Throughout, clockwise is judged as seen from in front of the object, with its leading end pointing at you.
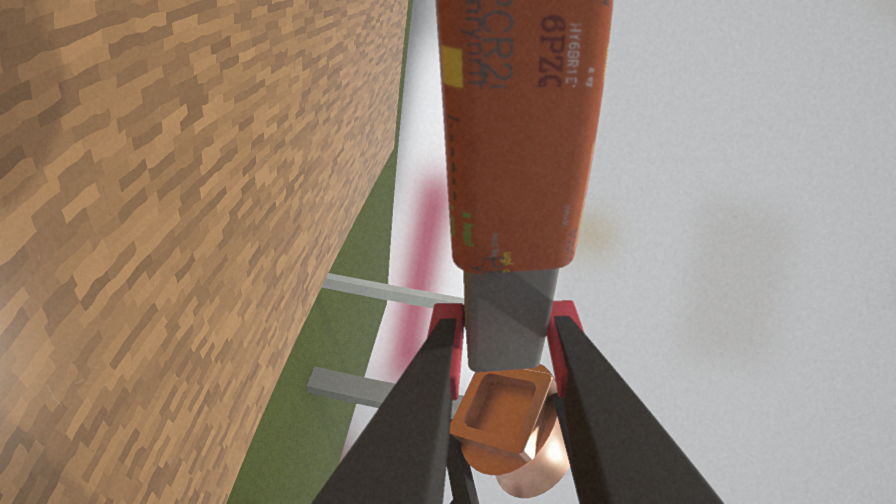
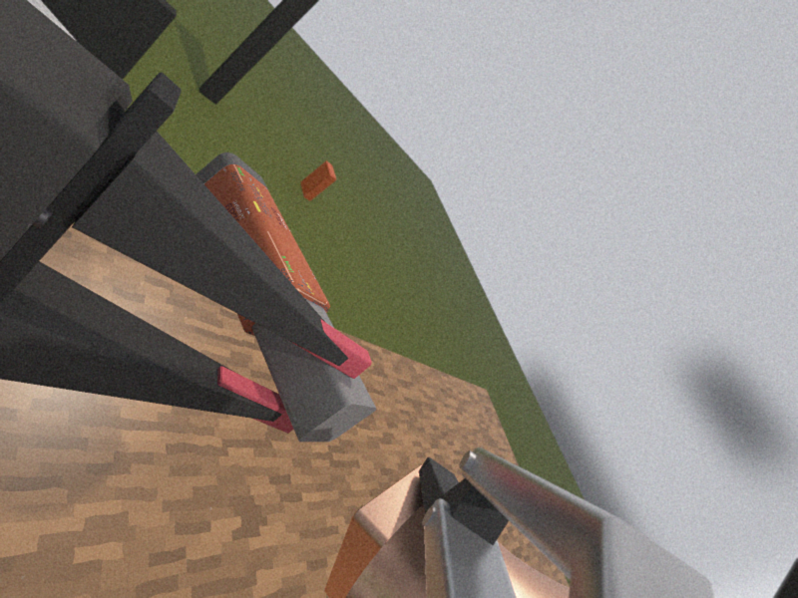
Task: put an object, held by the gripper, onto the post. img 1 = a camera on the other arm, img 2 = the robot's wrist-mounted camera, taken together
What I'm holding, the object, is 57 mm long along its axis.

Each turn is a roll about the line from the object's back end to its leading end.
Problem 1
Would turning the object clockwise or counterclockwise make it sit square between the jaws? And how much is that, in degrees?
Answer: counterclockwise, 28.6°
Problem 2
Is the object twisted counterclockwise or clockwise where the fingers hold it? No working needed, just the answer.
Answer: clockwise
